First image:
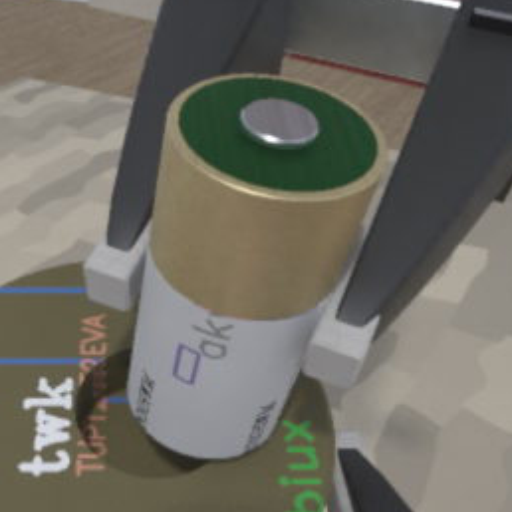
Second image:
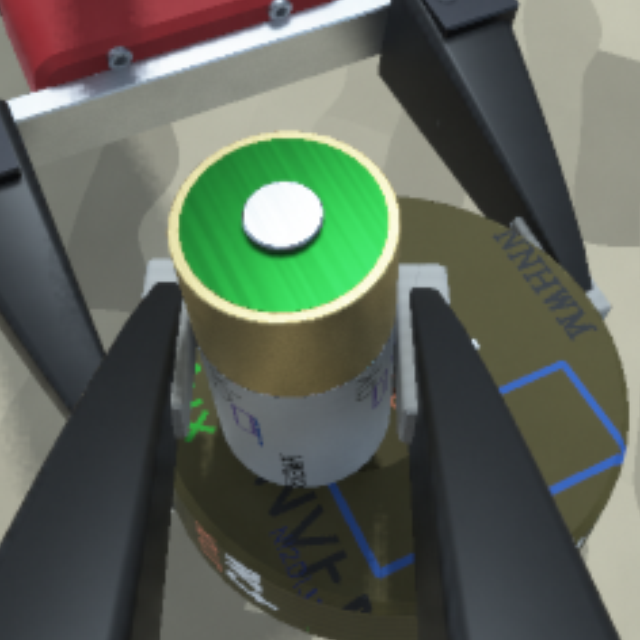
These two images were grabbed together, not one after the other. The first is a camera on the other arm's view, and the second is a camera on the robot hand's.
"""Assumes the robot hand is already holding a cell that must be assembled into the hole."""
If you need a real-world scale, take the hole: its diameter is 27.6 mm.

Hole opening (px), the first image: [154, 407]
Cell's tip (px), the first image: [203, 395]
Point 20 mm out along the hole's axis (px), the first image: [160, 333]
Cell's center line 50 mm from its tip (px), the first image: [277, 129]
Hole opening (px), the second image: [350, 390]
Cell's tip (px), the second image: [304, 405]
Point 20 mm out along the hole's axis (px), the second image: [355, 319]
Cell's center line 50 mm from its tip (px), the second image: [283, 219]
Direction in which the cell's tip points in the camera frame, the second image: [0.05, 0.56, 0.83]
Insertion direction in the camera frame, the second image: [0.01, 0.63, 0.78]
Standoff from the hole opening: 2.7 mm
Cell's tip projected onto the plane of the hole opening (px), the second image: [305, 414]
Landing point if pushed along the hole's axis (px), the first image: [201, 404]

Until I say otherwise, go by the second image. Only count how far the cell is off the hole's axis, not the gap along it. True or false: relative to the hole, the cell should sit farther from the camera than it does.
True

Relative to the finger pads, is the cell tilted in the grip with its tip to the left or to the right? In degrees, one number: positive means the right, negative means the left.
+4

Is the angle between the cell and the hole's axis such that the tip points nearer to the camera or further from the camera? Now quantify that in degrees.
Further, 5°

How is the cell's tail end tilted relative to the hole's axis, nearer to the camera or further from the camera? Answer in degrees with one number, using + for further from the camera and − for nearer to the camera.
-5

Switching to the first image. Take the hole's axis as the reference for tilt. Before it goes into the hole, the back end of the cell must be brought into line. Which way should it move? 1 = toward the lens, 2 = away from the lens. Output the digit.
1
